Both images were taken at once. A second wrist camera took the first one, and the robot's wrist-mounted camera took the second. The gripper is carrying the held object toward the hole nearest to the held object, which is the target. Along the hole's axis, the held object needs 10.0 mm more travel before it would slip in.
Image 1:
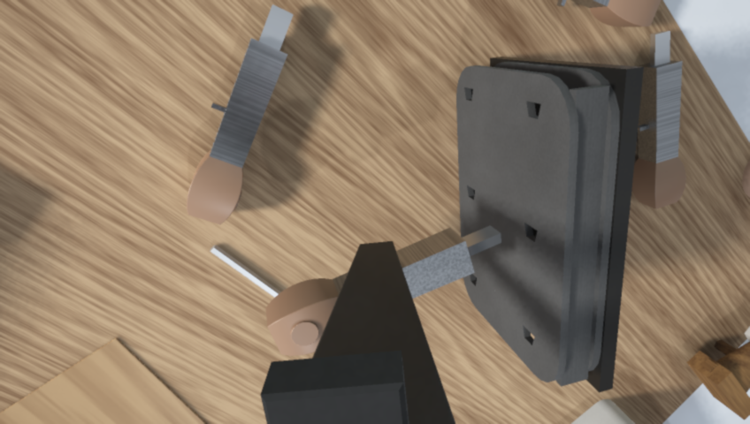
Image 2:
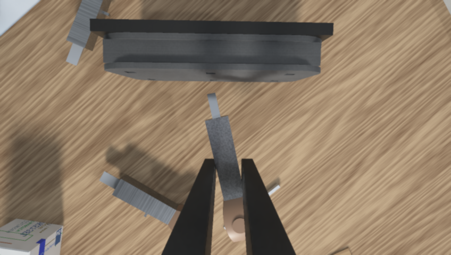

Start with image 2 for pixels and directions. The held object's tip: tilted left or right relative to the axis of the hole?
Left

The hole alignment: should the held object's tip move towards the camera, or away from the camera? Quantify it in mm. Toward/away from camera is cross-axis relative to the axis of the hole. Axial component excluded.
Towards, 4.1 mm

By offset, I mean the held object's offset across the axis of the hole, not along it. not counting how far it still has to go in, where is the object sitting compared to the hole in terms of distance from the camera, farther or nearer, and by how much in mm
farther, 4.1 mm

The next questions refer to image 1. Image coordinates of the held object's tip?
x=496, y=234

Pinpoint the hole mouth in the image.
x=530, y=232

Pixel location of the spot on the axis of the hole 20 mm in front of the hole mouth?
x=474, y=244

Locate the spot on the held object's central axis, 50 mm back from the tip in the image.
x=357, y=294

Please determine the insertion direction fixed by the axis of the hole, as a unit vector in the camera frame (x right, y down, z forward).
[0.96, -0.17, 0.21]

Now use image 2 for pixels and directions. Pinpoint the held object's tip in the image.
x=211, y=93

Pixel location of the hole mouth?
x=210, y=73

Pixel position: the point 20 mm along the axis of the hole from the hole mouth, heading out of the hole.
x=210, y=112

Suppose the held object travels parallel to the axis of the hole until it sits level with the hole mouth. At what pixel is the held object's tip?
x=211, y=74

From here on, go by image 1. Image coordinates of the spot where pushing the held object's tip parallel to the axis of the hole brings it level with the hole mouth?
x=524, y=229
